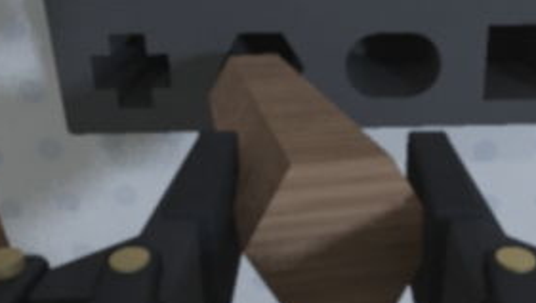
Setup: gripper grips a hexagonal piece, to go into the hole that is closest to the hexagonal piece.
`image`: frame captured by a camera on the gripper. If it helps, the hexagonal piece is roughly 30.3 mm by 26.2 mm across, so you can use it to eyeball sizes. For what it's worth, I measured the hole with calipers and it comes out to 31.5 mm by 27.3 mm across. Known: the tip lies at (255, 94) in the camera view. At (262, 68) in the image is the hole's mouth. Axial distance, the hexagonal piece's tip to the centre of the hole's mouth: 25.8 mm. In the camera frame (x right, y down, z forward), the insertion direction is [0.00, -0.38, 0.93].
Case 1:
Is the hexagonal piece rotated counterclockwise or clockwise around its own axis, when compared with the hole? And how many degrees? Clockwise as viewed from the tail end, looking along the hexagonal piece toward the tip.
1° clockwise
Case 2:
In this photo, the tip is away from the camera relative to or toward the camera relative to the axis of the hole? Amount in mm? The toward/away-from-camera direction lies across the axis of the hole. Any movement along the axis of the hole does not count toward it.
0.9 mm away
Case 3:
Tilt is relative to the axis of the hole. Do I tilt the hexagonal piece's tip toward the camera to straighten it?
Yes.
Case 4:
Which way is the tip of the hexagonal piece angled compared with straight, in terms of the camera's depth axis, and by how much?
Away from the camera, 12°
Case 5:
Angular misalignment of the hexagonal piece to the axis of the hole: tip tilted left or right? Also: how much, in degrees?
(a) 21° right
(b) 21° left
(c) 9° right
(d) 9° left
d
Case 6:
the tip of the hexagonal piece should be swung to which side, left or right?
right
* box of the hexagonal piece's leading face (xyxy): [211, 54, 297, 134]
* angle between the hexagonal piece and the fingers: 15°
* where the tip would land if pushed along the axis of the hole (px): (261, 71)
